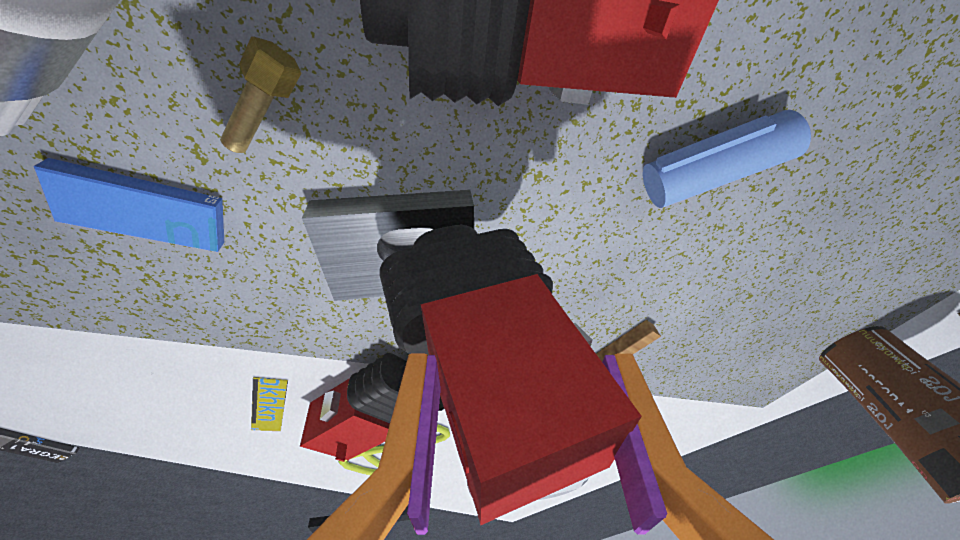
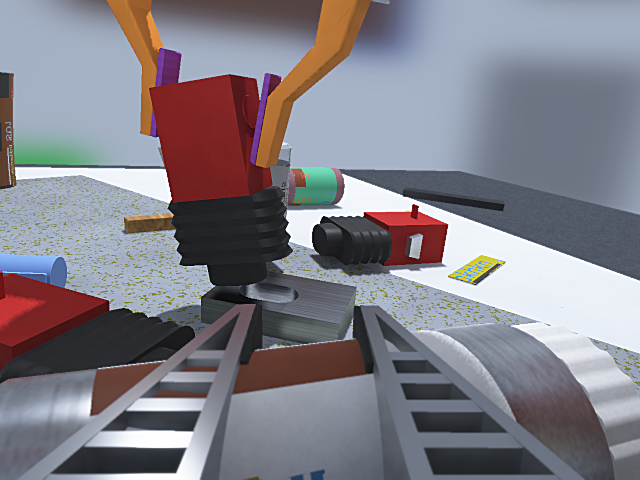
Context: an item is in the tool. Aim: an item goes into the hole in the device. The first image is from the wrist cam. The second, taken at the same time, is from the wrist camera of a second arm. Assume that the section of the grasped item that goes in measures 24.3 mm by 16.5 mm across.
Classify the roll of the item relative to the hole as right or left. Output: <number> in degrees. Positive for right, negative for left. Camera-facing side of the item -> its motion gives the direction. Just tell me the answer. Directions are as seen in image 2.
0
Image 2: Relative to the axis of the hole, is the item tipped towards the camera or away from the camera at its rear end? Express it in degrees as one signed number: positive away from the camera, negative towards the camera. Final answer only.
4
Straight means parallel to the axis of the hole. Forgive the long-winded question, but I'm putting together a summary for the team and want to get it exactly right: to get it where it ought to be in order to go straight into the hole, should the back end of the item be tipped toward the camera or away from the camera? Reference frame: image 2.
Toward
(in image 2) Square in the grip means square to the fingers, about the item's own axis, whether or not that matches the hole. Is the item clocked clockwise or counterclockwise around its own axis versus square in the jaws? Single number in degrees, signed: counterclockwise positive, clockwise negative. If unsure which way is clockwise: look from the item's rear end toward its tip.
0
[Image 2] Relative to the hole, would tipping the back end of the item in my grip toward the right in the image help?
Yes
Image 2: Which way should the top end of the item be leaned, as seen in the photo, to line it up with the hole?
Right
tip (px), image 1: (445, 246)
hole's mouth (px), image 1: (412, 248)
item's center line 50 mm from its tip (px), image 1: (503, 365)
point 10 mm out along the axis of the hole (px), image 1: (412, 267)
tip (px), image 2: (239, 279)
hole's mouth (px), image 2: (269, 292)
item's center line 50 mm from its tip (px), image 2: (217, 154)
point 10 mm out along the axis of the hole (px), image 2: (270, 269)
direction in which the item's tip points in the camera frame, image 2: [0.13, 0.96, 0.24]
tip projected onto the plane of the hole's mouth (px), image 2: (239, 290)
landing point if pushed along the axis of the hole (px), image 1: (444, 237)
